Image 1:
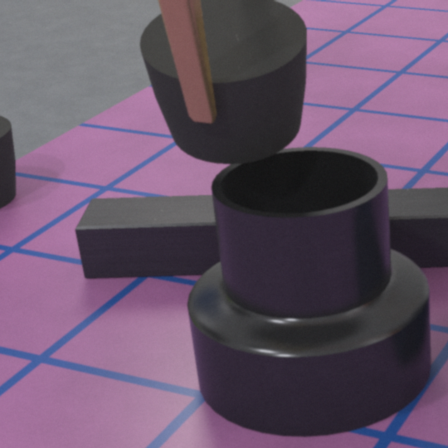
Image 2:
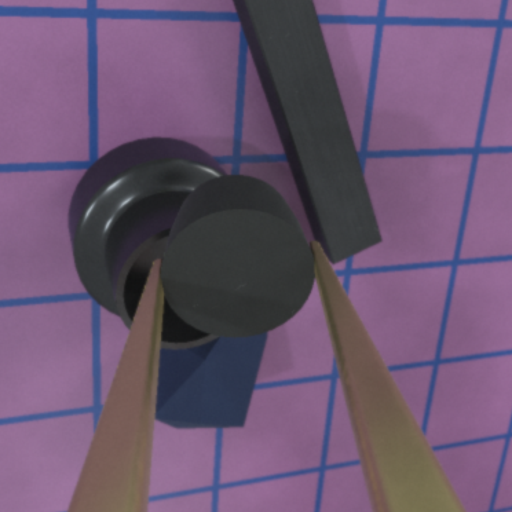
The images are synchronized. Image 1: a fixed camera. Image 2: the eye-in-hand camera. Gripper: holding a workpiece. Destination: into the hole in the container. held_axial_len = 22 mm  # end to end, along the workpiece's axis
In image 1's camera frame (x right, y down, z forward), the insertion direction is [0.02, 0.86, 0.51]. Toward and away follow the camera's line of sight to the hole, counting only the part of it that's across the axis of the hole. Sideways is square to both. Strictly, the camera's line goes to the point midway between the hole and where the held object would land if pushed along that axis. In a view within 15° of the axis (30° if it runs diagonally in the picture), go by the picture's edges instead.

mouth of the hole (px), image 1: [299, 179]
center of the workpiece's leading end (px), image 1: [236, 124]
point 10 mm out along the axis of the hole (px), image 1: [296, 135]
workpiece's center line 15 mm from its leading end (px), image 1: [228, 66]
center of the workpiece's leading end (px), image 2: [234, 225]
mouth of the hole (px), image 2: [186, 288]
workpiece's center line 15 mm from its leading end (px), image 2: [237, 258]
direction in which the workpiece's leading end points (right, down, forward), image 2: [-0.06, -0.47, 0.88]
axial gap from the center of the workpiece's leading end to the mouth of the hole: 0.0064 m
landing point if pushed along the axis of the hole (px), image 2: [227, 215]
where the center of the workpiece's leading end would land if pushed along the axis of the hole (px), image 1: [239, 151]

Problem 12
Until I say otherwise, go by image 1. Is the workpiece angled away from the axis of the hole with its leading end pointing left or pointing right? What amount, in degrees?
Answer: 1.1° right

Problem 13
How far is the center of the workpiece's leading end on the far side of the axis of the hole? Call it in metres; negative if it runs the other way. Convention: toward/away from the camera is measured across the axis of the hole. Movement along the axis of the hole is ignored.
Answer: +0.0191

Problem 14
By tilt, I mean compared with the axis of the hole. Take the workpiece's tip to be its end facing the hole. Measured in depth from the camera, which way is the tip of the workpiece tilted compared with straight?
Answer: Away from the camera

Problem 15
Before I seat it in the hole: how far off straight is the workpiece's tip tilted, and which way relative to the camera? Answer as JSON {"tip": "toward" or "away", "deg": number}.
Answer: {"tip": "away", "deg": 14.8}
